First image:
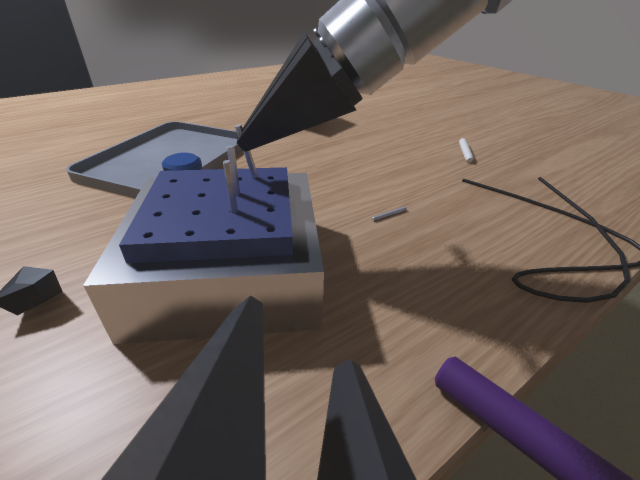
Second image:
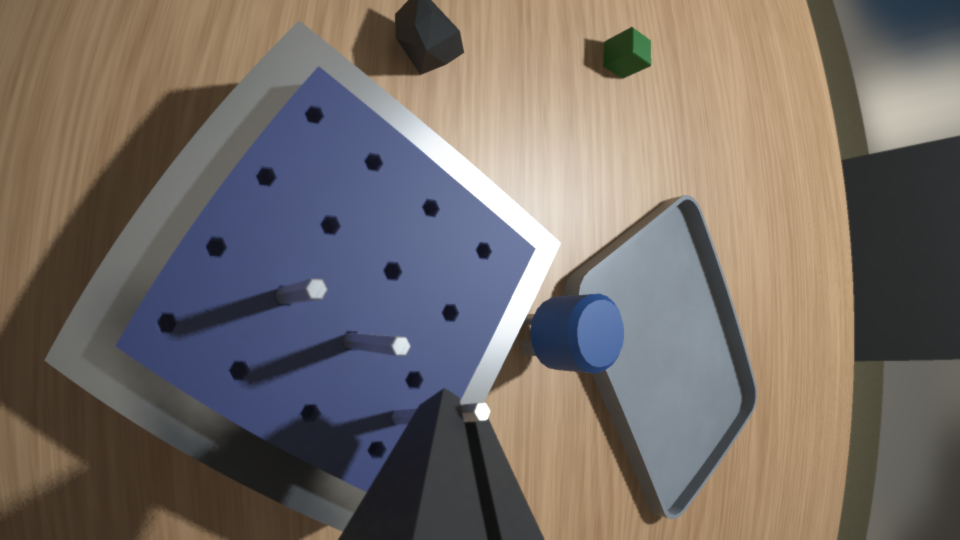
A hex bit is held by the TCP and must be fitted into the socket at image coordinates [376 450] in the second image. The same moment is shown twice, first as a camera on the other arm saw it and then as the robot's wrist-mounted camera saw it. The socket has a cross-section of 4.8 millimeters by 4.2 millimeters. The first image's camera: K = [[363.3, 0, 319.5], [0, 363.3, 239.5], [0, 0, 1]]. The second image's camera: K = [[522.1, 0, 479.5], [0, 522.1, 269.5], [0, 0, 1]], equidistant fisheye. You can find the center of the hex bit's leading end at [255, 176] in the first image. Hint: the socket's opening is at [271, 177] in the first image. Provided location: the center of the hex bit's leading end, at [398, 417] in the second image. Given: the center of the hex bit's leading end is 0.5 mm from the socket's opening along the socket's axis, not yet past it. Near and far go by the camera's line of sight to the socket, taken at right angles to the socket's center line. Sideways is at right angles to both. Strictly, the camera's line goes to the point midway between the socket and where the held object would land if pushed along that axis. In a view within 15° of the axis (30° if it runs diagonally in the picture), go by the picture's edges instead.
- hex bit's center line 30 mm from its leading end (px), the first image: [240, 133]
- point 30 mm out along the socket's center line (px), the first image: [268, 133]
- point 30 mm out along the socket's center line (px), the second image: [430, 481]
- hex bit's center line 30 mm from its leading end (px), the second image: [467, 412]
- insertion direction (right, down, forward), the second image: [-0.54, 0.09, 0.84]
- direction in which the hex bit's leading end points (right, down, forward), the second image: [-0.61, 0.26, 0.75]
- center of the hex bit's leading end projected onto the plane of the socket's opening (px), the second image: [397, 416]
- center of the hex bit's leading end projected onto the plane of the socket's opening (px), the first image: [255, 177]
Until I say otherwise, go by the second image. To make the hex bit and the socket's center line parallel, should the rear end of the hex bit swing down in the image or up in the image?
down
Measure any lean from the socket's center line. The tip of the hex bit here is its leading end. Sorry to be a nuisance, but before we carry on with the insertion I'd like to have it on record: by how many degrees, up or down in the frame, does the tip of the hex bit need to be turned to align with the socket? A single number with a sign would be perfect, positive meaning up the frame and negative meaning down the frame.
+11.9°
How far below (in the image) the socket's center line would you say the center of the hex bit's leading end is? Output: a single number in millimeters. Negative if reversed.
-10.3
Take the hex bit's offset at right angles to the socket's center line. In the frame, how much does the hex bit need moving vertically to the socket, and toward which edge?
10.3 mm, toward the bottom edge
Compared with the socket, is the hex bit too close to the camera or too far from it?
Too far
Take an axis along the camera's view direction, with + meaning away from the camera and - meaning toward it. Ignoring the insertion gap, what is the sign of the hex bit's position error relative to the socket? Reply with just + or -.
+
